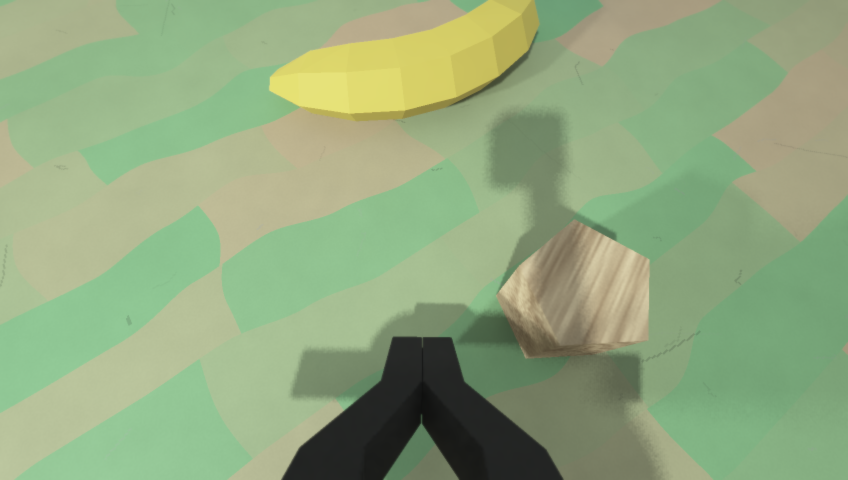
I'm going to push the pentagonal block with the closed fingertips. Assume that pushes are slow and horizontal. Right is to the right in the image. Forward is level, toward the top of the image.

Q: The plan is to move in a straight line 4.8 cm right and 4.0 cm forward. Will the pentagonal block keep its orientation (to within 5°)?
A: No
